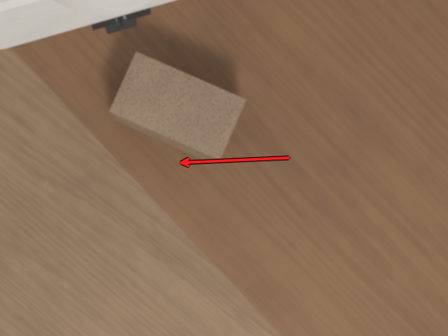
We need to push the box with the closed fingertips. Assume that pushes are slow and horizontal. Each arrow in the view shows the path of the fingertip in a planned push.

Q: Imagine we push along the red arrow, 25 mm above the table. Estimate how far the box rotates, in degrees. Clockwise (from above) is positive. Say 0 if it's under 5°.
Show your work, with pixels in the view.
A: The push goes from (288, 157) to (181, 162).
In the view, it goes mostly left.
The center of mass is at (176, 110).
The push's line passes below the center of mass.
Pushing left, below the center of mass, turns it clockwise.
Answer: 34
